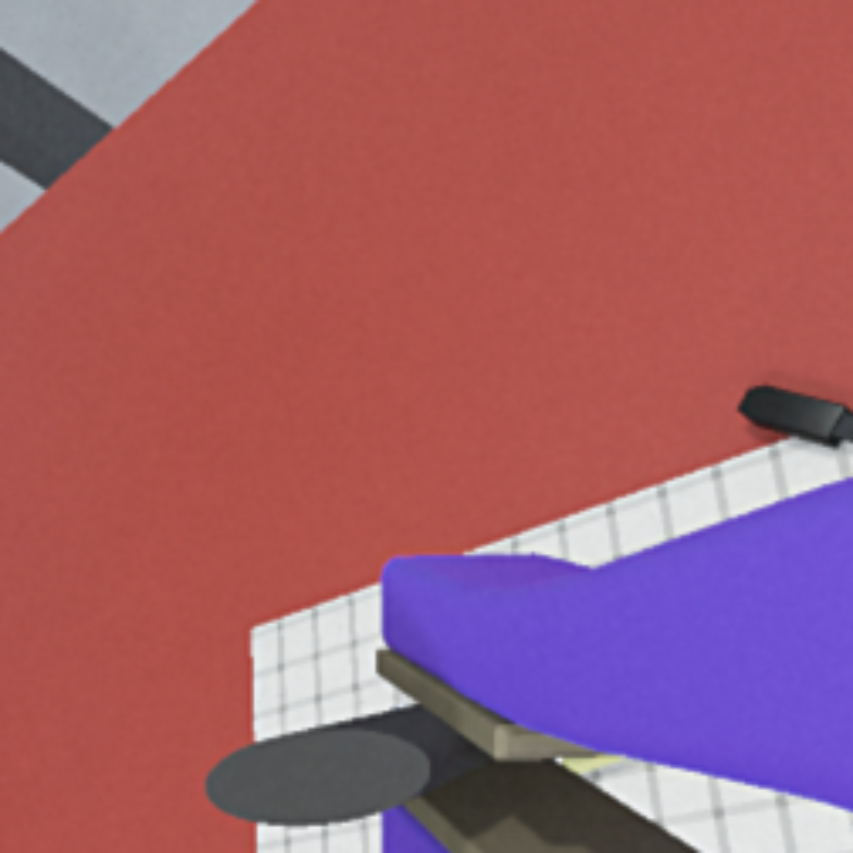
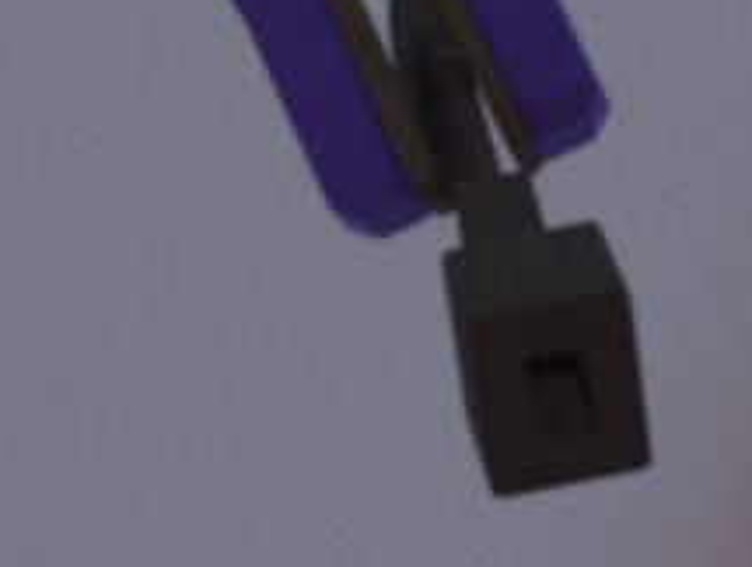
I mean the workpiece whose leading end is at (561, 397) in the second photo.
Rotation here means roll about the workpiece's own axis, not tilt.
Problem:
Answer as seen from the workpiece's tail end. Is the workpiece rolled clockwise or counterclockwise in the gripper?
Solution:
counterclockwise
